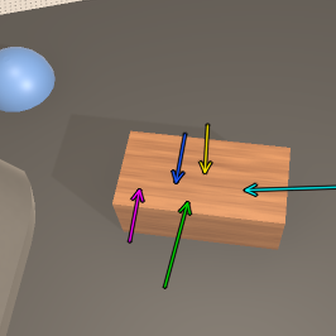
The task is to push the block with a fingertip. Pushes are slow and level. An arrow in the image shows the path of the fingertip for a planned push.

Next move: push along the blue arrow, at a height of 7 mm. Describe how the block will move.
It slides, and turns counterclockwise by about 25° (seen from above).
